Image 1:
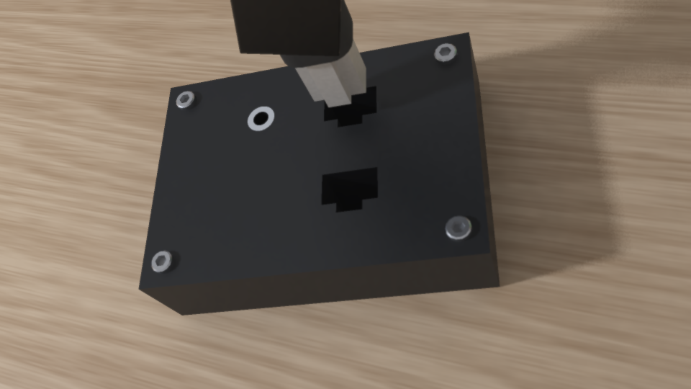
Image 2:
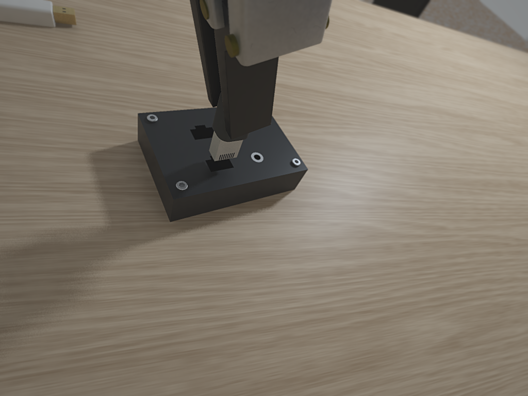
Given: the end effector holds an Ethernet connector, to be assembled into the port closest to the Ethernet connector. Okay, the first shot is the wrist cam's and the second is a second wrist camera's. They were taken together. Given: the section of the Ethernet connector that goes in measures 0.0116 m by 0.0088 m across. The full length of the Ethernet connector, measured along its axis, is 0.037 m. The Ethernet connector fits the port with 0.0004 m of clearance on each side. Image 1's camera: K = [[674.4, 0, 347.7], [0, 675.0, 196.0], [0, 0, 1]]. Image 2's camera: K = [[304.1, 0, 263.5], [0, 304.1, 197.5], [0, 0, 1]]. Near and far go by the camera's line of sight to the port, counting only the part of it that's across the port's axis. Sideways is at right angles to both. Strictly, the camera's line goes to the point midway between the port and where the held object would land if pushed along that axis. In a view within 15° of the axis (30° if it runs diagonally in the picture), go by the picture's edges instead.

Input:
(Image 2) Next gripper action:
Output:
It's lined up and straight, so slide it straight in.

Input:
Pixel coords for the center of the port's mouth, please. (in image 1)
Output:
(350, 103)

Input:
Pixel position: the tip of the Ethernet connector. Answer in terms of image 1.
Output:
(340, 85)

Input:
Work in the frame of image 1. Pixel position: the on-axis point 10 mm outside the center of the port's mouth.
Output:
(336, 77)

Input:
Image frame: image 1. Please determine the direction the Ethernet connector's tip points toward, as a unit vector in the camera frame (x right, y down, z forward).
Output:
[0.29, 0.45, 0.85]

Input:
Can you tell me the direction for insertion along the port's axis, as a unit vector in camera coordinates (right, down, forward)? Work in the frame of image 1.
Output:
[0.29, 0.45, 0.85]

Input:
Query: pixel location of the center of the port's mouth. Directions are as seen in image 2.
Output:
(219, 164)

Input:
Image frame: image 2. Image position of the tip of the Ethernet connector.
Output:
(222, 154)

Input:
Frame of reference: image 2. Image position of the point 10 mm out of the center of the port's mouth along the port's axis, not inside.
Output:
(224, 150)

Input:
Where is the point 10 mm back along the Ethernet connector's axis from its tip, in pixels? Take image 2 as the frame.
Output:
(227, 139)

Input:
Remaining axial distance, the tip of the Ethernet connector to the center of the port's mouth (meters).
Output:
0.0071 m

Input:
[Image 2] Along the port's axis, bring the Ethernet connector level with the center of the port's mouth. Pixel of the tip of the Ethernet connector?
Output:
(219, 164)

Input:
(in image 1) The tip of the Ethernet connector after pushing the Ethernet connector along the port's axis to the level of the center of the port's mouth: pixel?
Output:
(349, 103)
